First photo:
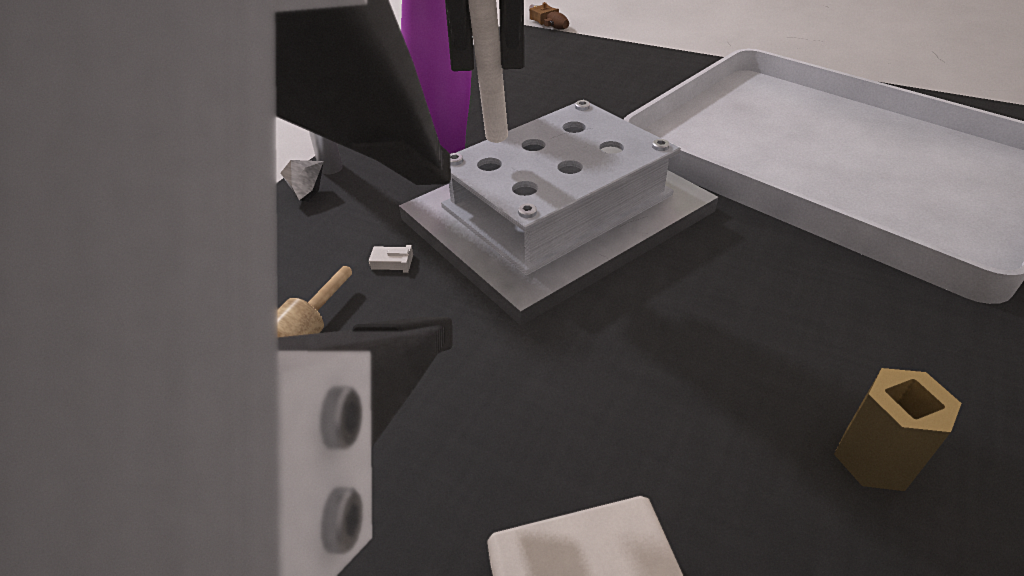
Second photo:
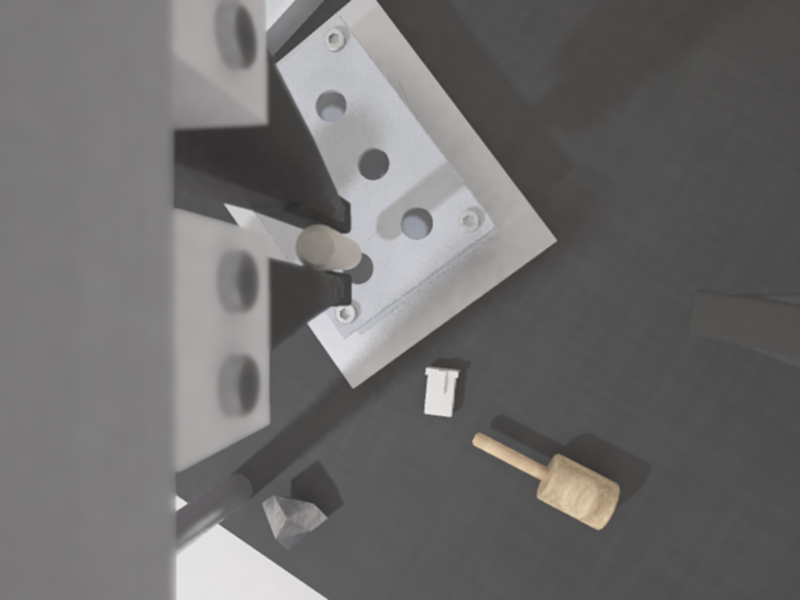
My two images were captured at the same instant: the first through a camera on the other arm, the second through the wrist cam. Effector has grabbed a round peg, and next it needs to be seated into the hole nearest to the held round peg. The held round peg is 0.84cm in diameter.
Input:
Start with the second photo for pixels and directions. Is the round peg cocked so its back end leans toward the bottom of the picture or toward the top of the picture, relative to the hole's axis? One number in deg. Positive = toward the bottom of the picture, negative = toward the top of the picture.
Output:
2.2

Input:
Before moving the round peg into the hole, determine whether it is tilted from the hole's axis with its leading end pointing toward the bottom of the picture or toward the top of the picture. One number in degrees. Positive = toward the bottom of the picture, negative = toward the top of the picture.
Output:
-2.2

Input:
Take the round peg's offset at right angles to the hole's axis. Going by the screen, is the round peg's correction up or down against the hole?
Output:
The correction is down on the screen.

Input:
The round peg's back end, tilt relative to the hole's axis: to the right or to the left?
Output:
right

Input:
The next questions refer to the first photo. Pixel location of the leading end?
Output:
[497, 137]

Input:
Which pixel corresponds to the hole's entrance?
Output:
[489, 164]

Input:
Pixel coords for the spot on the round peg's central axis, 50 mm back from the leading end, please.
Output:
[483, 8]

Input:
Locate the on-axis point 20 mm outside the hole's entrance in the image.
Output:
[486, 115]

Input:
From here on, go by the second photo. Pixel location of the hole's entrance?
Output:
[357, 268]

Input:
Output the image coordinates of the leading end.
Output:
[346, 254]

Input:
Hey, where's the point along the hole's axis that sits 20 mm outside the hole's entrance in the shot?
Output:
[338, 265]

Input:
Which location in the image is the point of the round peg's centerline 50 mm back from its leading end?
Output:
[325, 249]

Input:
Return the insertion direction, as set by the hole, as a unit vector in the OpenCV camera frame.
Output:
[0.17, -0.01, 0.99]

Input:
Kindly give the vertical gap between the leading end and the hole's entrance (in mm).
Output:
11.0 mm

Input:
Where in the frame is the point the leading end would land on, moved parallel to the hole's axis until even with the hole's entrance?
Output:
[356, 256]

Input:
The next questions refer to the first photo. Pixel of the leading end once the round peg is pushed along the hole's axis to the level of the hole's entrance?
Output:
[498, 163]

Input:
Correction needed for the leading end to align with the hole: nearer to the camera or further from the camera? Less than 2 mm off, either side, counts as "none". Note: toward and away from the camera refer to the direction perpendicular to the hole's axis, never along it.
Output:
none
